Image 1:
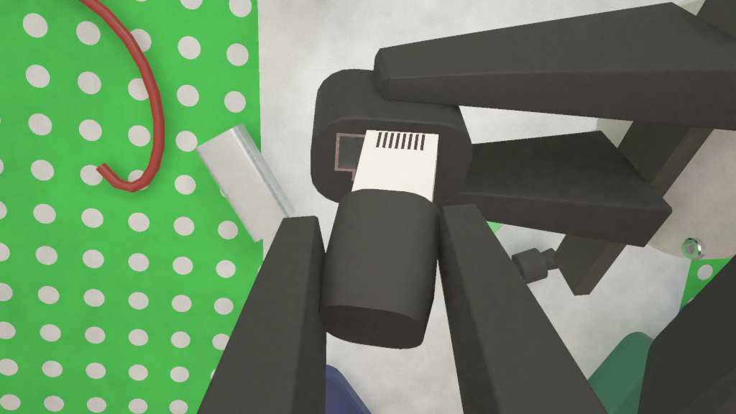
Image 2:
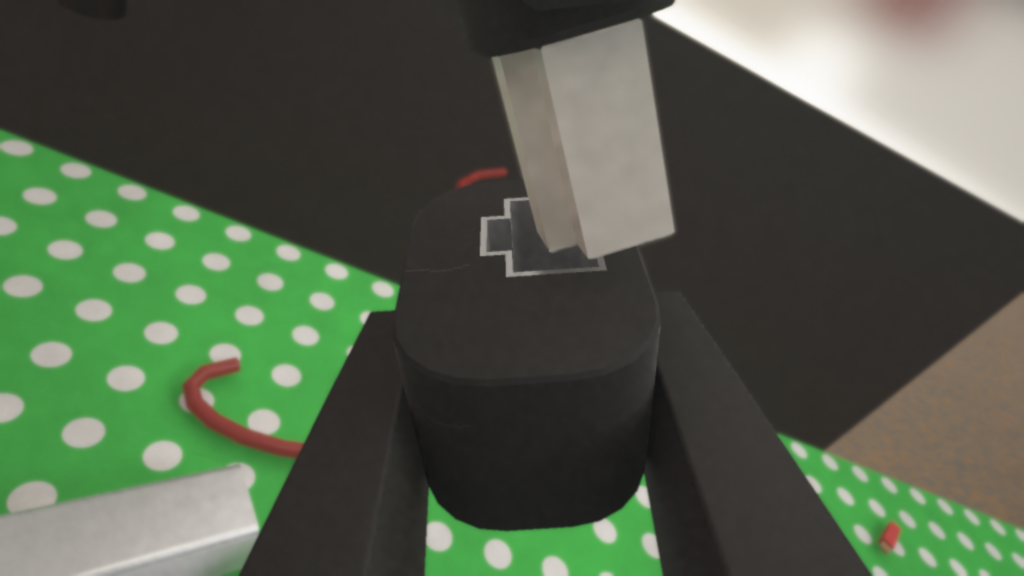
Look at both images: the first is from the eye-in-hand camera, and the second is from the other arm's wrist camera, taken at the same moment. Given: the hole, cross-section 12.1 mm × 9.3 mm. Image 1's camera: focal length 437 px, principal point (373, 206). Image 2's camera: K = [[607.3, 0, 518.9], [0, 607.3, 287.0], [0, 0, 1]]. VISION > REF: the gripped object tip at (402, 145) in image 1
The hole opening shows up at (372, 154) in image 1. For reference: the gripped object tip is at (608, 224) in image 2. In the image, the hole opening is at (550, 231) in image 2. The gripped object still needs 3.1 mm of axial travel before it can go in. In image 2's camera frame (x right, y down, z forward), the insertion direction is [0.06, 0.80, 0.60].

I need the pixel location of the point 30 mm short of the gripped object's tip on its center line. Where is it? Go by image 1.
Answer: (373, 313)

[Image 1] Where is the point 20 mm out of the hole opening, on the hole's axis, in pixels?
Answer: (378, 237)

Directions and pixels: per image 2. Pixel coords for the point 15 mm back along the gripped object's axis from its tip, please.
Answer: (568, 29)

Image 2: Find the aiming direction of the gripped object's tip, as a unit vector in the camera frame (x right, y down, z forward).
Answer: [0.25, 0.87, 0.43]

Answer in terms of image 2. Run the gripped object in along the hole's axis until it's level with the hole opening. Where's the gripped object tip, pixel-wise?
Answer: (607, 256)

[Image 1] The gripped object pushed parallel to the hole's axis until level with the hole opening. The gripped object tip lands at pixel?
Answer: (401, 135)

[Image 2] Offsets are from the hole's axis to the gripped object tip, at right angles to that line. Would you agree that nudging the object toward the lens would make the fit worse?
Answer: Yes

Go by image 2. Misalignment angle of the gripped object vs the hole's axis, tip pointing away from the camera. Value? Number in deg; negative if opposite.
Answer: -10

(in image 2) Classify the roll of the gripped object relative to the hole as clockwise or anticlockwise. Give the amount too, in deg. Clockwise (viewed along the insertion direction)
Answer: anticlockwise, 9°

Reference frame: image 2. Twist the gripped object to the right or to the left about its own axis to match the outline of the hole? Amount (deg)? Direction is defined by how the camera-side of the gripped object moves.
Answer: left, 9°

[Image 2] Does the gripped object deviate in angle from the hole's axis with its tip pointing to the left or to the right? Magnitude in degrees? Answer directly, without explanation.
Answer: right, 12°

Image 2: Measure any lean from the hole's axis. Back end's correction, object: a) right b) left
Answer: a

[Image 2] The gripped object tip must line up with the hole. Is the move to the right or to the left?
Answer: left

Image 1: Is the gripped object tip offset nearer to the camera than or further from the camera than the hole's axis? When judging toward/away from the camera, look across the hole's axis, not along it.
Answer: nearer

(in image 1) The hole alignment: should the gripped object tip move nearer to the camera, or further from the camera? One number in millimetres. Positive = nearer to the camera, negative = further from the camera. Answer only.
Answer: -3.4
